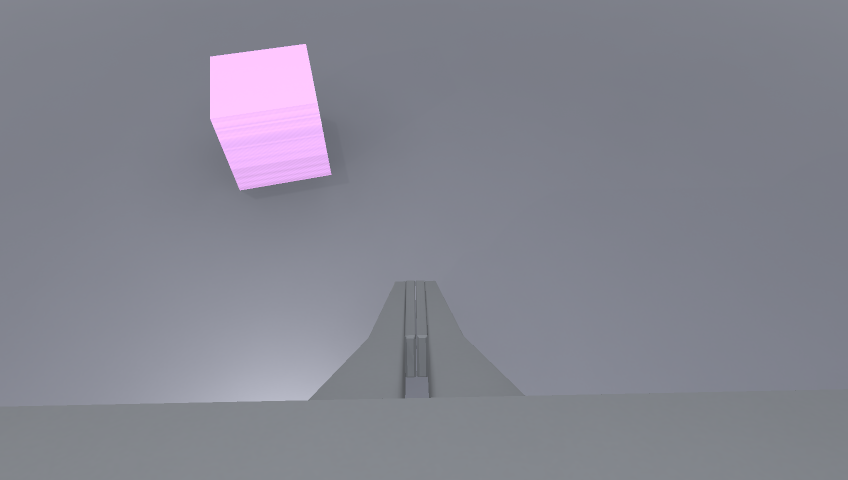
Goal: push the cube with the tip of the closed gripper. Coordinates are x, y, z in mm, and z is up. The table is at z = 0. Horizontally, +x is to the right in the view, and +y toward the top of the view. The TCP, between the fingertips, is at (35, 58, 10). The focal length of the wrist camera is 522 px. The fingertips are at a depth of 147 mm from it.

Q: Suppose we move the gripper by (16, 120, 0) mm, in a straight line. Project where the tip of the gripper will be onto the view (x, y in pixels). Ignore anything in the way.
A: (456, 48)

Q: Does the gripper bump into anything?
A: No
